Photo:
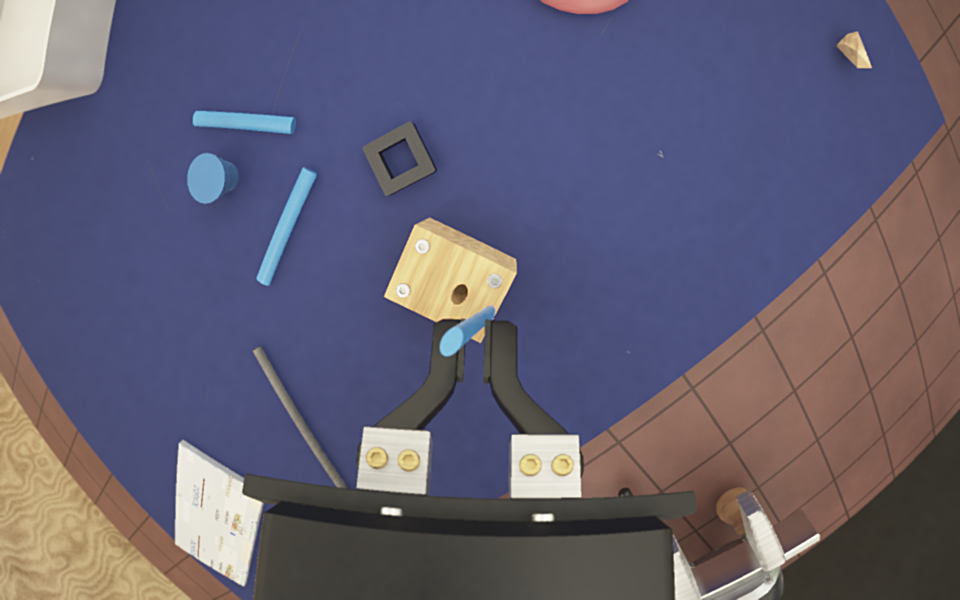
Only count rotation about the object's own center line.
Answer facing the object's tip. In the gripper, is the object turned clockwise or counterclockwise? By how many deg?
Counterclockwise, 29°

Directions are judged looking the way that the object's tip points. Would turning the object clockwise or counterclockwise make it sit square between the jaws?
Counterclockwise

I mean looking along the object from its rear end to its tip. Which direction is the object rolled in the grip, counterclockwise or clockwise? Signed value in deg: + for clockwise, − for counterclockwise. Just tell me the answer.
29
